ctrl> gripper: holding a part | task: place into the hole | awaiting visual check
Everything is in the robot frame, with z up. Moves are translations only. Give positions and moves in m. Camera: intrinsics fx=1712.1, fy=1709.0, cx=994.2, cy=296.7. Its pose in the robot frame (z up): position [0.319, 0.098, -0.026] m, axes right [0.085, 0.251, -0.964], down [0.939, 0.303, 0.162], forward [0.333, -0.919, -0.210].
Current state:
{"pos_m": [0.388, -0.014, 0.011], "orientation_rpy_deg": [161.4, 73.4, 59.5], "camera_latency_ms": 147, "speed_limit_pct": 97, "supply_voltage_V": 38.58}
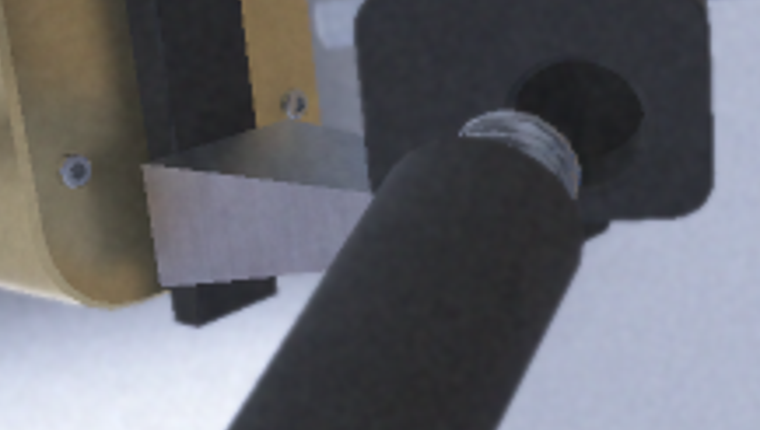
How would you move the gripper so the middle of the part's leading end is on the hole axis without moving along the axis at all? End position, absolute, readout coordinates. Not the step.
[0.388, -0.014, 0.005]

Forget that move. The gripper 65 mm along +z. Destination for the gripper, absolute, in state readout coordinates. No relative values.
[0.388, -0.014, 0.076]
